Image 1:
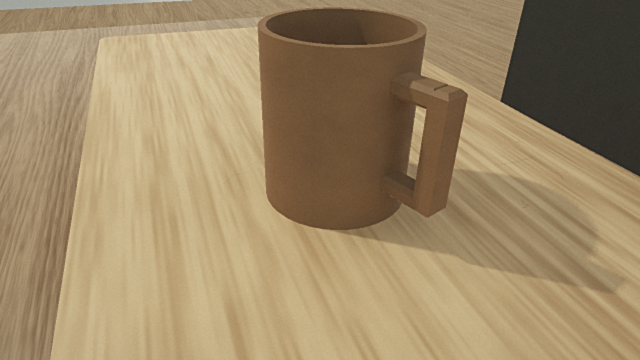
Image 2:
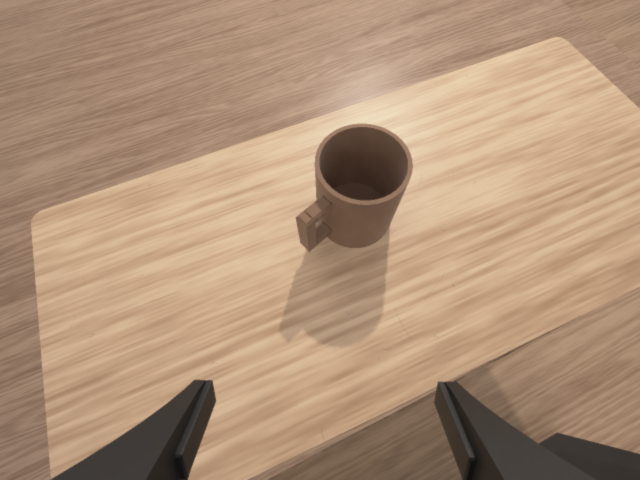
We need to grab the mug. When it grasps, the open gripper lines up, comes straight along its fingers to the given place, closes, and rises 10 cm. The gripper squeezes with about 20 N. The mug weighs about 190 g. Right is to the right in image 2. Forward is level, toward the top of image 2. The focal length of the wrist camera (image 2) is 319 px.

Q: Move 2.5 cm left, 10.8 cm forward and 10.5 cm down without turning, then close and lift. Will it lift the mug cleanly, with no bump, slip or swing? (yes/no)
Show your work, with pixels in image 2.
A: Open fingertips: [243, 232] and [342, 232]
Their height above the table: 5.5 cm
Way in: clear.
The fingers overlap it by 0.7 cm from their tips.
They only catch its edge, so the first finger pushes it aside.
Answer: no

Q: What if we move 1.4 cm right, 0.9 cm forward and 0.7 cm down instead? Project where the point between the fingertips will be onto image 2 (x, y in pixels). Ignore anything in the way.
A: [360, 362]

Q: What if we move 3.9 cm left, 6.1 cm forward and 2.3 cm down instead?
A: [244, 251]

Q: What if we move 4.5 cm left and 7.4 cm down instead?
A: [244, 383]

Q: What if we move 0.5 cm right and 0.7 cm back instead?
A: [338, 412]

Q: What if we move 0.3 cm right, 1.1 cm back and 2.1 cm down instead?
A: [333, 418]

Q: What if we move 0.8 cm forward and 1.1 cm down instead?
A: [324, 368]

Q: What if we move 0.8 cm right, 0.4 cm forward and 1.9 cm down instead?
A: [343, 378]

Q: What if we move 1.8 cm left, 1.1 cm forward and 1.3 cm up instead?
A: [268, 355]
